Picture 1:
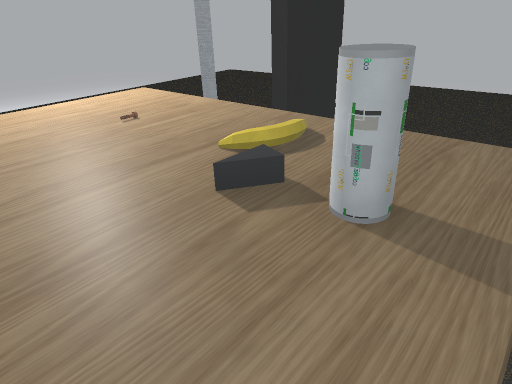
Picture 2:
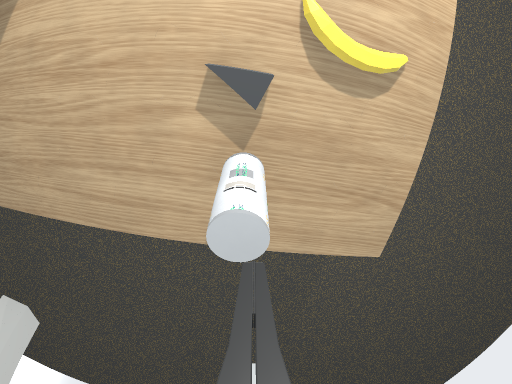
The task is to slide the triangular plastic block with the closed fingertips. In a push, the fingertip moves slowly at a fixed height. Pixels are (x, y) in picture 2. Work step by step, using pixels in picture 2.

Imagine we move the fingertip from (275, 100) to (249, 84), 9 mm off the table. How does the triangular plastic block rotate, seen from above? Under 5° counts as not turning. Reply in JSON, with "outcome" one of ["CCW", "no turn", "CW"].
Center of mass: (245, 81)
The line of the push goes through the center of mass.
That leaves almost no lever to turn it.
Answer: {"outcome": "no turn"}
